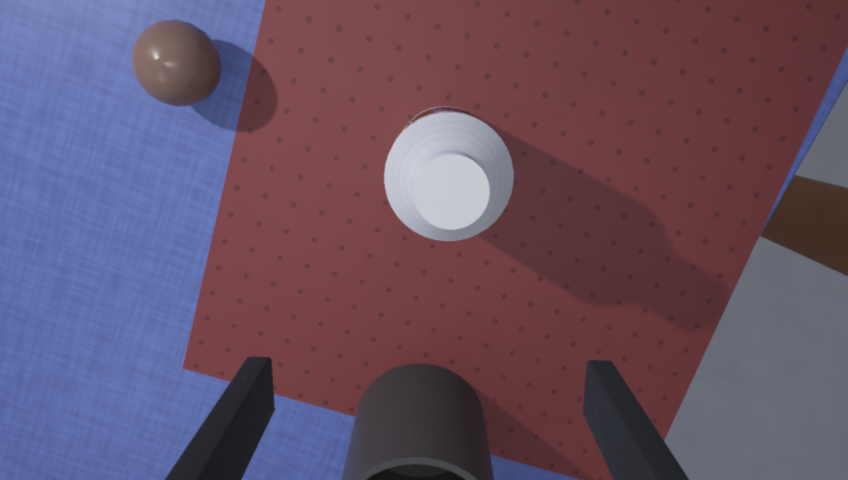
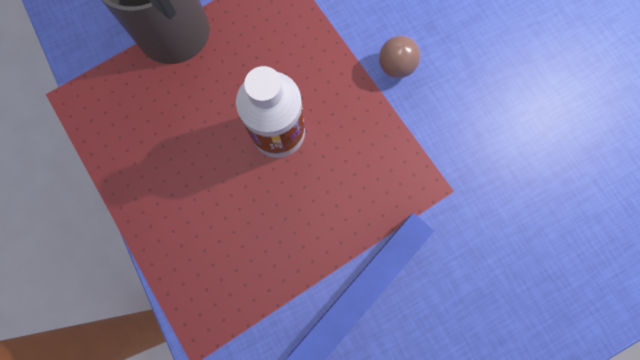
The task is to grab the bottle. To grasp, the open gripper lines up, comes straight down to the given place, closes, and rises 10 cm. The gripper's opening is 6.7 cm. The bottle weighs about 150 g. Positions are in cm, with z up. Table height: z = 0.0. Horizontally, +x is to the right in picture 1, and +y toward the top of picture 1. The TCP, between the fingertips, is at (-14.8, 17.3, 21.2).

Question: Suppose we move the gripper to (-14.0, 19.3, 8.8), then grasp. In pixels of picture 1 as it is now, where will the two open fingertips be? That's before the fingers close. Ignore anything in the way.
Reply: (366, 191) and (530, 192)

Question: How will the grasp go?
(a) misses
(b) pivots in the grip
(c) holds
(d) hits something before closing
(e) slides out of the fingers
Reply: c

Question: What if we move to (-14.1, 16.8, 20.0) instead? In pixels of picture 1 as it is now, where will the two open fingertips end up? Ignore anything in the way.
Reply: (317, 377) and (597, 380)

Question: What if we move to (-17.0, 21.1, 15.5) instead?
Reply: (239, 170) and (468, 171)
